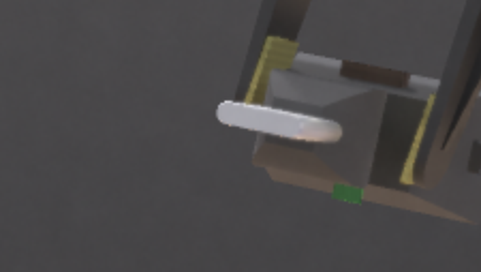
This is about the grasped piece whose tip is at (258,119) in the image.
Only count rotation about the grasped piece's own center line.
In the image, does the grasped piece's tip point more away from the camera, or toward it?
Toward

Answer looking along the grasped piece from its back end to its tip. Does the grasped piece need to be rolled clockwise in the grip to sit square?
No
